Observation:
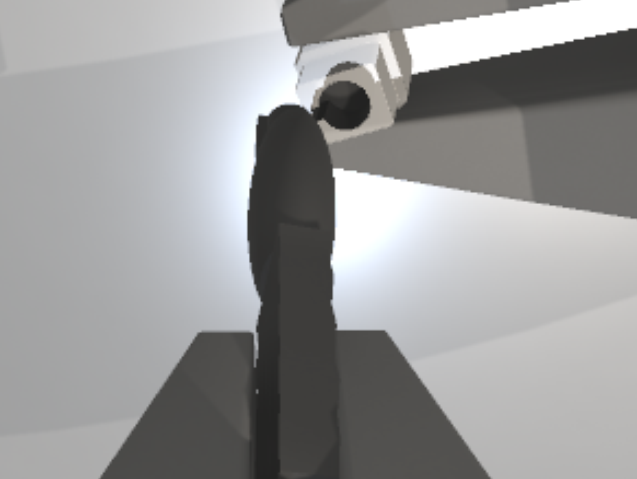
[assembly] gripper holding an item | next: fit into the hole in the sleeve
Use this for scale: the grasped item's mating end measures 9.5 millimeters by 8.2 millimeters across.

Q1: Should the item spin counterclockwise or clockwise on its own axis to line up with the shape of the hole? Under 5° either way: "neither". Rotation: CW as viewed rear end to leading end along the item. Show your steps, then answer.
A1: Across its leading end, its midline runs from (262, 121) to (317, 130)
Matched to the hole, that would run from (264, 135) to (316, 116)
So it's rolled about 33° clockwise
Final answer: counterclockwise
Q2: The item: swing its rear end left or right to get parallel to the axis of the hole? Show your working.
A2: Leading end at (290, 125)
50 mm back along its center line: (292, 319)
If it were straight, that would be at (230, 305)
The difference has a component of 63.9 px right
At about 7.85 px/mm, that's 63.9 / 7.85 = 8.1 mm
Its rear end leans asin(8.1 / 50) = 9° that way, so its leading end points left
Final answer: left
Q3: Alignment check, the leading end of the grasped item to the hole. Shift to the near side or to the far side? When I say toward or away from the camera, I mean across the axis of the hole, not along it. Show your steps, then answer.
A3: Leading end at (290, 125), hole at (344, 105)
Gap along the axis ≈ 2.8 mm
Pushed straight in, it lands at (292, 118)
Its miss has a component of 27.4 px to the far side
Scale that way ≈ 5.77 px/mm
Offset = 27.4 / 5.77 = 4.7 mm
Final answer: near side
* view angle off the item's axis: 28°
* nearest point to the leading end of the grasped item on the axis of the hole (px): (342, 113)
